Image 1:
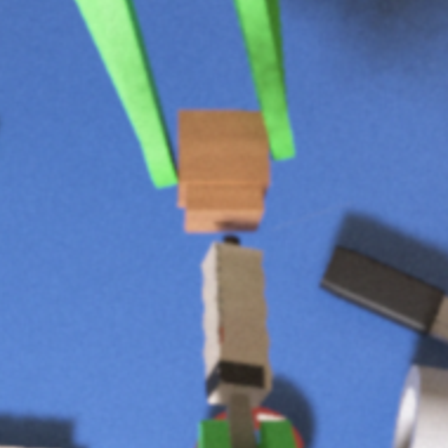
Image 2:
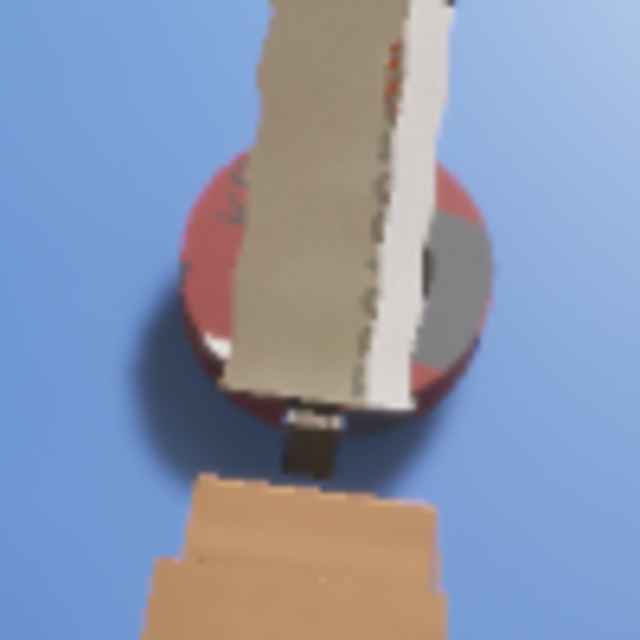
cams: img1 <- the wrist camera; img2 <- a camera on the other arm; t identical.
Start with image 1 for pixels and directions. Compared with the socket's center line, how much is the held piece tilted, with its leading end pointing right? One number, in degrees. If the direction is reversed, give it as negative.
-1.1

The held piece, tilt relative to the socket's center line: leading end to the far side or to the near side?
far side

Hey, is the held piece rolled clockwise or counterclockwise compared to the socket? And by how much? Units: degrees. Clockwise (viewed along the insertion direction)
Hard to tell from this view: probably between 54.0 deg clockwise and 5.0 deg counterclockwise. I'd look again from closer, or from another side.
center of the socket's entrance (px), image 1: [223, 223]
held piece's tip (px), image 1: [231, 238]
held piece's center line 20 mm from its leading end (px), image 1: [235, 311]
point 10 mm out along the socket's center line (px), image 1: [224, 265]
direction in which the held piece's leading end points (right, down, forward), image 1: [0.00, -0.87, 0.50]
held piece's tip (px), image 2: [307, 476]
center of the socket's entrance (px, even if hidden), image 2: [323, 524]
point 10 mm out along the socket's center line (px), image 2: [344, 396]
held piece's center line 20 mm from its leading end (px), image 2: [339, 202]
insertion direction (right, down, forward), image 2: [-0.18, 0.94, -0.29]
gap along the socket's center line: 4 mm
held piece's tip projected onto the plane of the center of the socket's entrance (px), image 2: [299, 521]
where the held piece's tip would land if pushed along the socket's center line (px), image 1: [230, 223]
